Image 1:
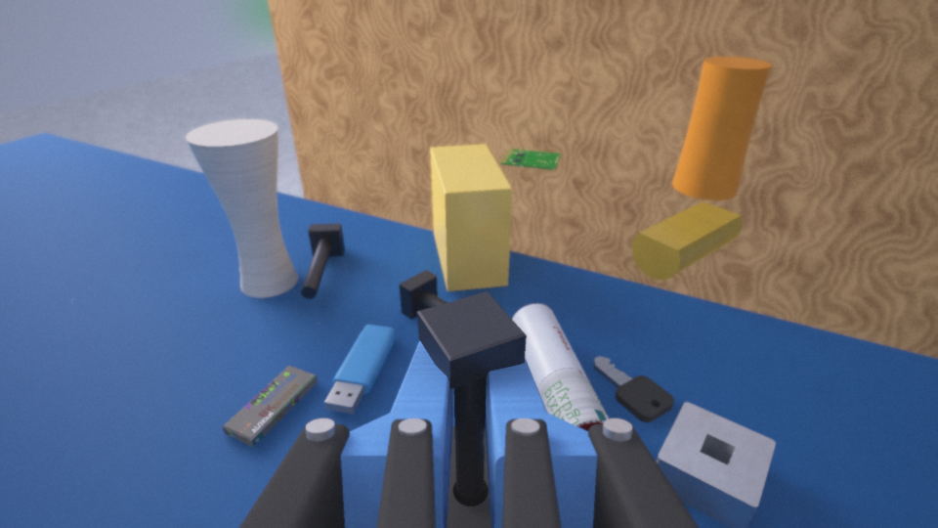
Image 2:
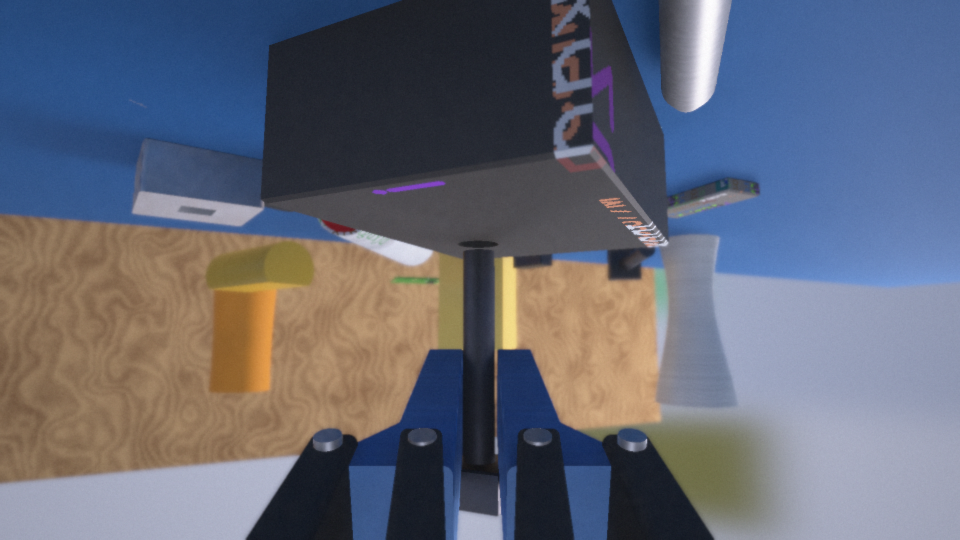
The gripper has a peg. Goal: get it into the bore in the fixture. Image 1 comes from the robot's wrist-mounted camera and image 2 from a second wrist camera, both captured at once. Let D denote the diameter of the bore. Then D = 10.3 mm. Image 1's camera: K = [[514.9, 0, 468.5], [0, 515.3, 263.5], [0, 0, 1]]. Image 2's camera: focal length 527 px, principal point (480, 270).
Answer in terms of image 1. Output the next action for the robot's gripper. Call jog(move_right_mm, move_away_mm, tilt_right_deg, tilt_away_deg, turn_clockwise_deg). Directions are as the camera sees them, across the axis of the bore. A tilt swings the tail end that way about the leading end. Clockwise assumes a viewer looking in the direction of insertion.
jog(0.2, -0.1, 0, 0, 0)
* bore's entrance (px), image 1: (470, 490)
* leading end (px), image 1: (469, 485)
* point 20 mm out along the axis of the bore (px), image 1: (470, 444)
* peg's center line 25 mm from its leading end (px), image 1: (469, 426)
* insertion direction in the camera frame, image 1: [0.00, 0.85, 0.53]
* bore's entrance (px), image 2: (478, 244)
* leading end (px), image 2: (478, 251)
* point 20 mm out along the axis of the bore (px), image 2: (477, 324)
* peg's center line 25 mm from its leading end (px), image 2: (478, 352)
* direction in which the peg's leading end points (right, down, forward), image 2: [0.00, -0.99, 0.13]
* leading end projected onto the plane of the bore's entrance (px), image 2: (479, 244)
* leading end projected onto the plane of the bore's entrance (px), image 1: (469, 489)
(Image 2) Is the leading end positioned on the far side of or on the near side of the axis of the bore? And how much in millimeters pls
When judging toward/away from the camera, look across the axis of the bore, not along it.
0.1 mm to the far side
